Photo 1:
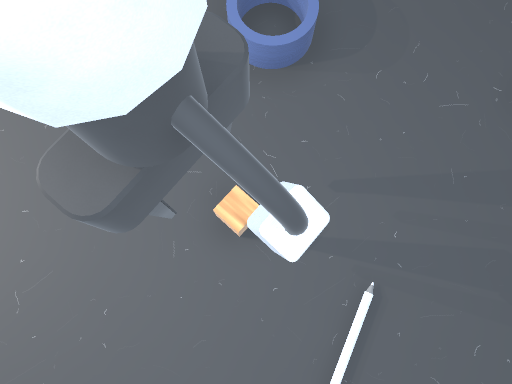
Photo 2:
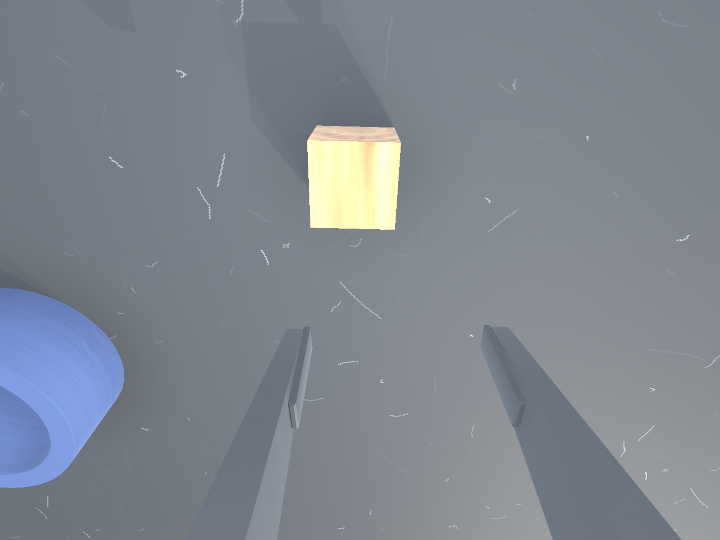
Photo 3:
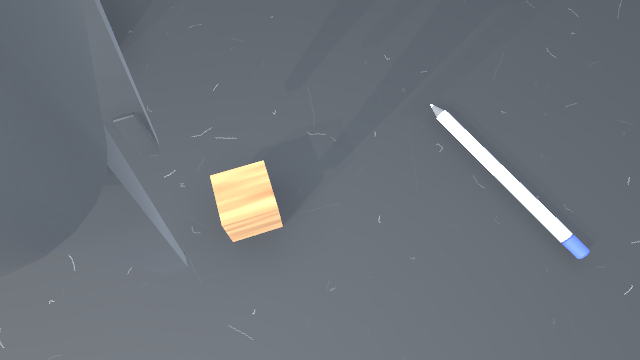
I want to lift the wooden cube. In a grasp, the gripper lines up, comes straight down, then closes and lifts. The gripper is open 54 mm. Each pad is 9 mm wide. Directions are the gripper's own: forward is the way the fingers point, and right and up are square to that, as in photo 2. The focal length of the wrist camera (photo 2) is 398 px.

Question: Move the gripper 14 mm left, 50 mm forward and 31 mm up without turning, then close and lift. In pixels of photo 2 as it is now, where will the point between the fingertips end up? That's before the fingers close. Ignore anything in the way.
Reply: (353, 193)

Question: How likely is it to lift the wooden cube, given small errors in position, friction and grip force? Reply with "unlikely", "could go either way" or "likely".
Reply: likely

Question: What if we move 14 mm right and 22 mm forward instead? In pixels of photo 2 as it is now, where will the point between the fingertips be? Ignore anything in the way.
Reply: (430, 298)

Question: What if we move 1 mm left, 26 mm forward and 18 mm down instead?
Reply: (387, 332)

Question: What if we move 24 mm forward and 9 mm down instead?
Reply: (390, 314)

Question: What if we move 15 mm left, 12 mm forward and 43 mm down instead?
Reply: (353, 404)

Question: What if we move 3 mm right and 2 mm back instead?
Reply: (407, 340)

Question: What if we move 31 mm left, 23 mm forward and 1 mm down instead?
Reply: (308, 299)

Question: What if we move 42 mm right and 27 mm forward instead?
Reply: (501, 290)
